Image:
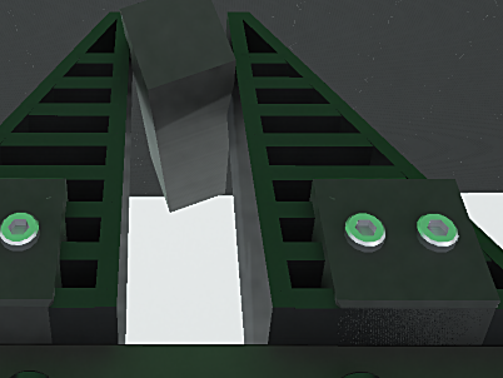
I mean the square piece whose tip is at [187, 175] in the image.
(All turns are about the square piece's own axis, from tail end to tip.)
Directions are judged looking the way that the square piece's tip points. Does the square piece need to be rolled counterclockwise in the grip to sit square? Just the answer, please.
No
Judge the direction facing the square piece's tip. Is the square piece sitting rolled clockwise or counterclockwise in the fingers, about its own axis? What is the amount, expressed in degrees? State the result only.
Clockwise, 19°
